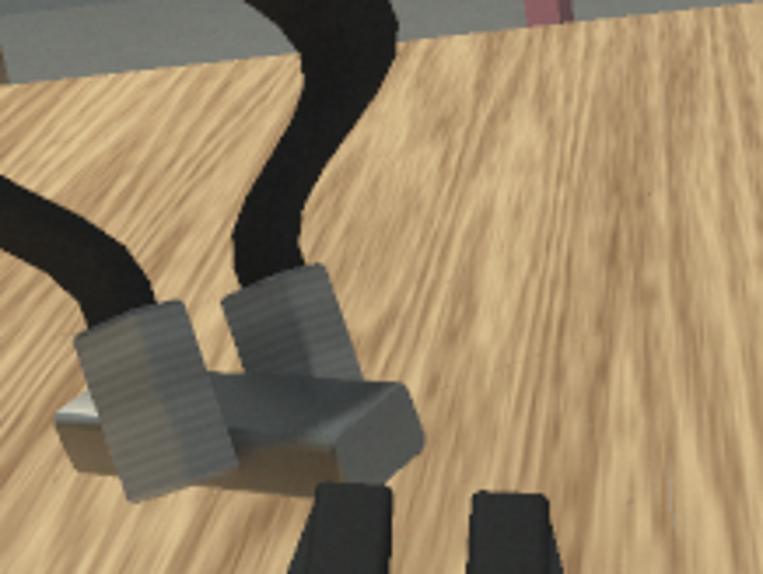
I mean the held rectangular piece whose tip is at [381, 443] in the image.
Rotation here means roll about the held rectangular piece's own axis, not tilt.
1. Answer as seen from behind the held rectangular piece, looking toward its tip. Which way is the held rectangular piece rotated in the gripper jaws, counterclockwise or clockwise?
Clockwise

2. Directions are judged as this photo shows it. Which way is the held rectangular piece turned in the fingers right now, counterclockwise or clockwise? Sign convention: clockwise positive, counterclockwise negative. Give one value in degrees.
-17
